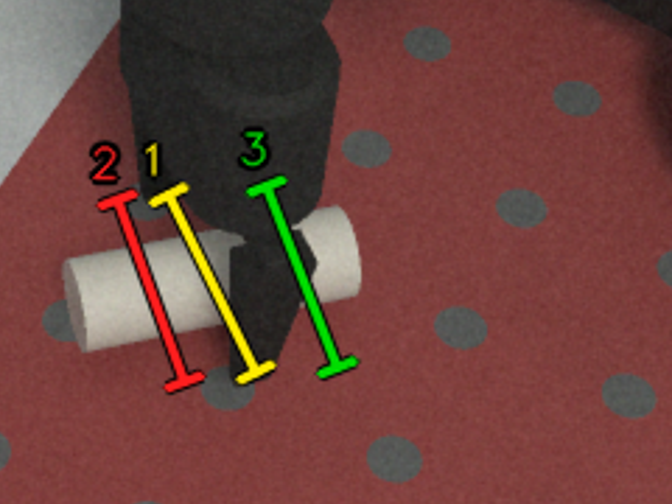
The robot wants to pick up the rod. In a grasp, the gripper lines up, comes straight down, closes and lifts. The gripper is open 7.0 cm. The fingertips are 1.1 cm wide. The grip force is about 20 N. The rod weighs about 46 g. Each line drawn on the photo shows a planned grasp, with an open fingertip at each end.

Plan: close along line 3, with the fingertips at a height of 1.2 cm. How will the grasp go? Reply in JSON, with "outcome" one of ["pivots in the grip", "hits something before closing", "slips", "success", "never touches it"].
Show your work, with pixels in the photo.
Open fingertips: (266, 186) and (337, 367)
Way in: clear.
The fingers overlap it by 1.6 cm from their tips.
Width at the pads: 2.8 cm
Once gripped, the pads press on it head-on.
Weight: about 46 g
Center of mass: (211, 278), 2.7 cm horizontally from the middle of where it's gripped
The pads can hold that.
Answer: {"outcome": "success"}
